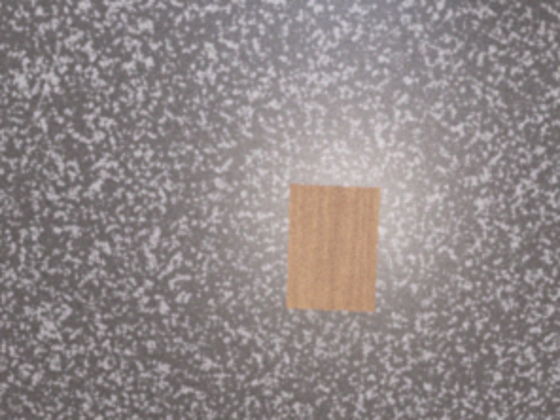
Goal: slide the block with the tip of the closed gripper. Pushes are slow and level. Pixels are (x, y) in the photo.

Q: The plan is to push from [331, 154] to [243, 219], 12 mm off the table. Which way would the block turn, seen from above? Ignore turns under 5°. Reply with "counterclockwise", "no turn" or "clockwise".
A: counterclockwise
